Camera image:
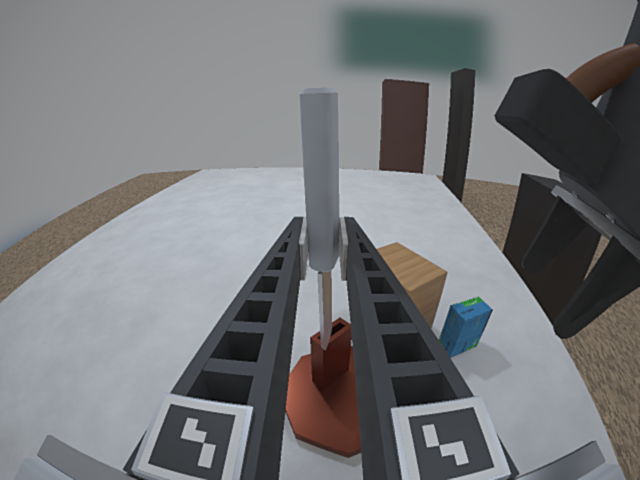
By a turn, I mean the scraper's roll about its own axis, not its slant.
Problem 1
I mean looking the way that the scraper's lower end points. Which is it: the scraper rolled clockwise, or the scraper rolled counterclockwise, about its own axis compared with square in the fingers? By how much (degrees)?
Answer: 15 degrees clockwise

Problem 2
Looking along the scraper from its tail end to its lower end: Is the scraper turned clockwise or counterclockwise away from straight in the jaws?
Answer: clockwise

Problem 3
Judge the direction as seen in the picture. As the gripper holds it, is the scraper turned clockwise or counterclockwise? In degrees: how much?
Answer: 15 degrees clockwise

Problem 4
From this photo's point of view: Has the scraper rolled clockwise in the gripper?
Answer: yes
